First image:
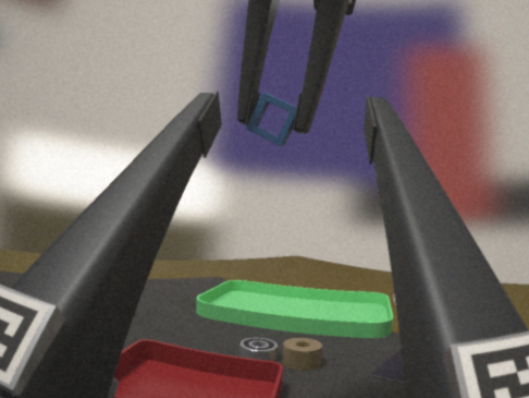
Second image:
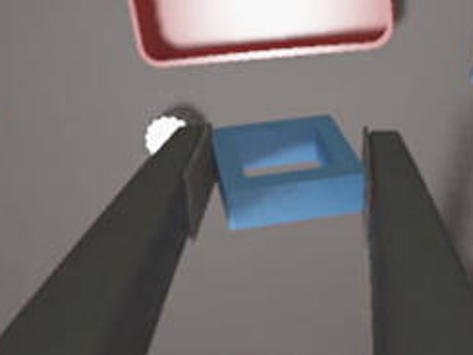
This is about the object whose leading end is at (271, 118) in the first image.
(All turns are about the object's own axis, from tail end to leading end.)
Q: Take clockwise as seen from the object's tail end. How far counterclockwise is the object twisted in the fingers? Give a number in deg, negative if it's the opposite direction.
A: 16.8
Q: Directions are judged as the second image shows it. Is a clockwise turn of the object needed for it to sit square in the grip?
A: yes
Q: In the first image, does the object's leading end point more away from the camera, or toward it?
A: toward
